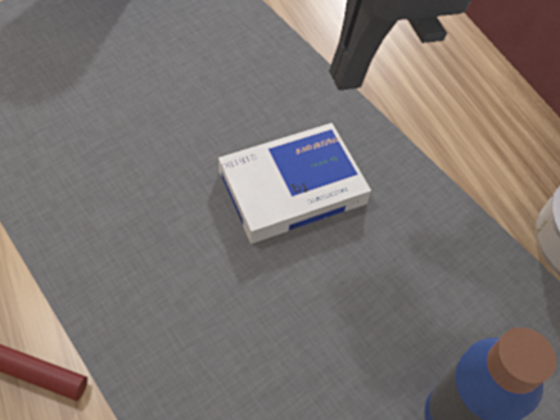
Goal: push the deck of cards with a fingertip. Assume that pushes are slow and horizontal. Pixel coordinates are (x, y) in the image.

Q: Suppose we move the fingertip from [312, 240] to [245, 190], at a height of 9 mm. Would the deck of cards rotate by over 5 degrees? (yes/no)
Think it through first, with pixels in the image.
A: In the image, it goes mostly left.
The center of mass is at [293, 180].
The push's line passes below the center of mass.
Pushing left, below the center of mass, turns it clockwise.
Answer: yes
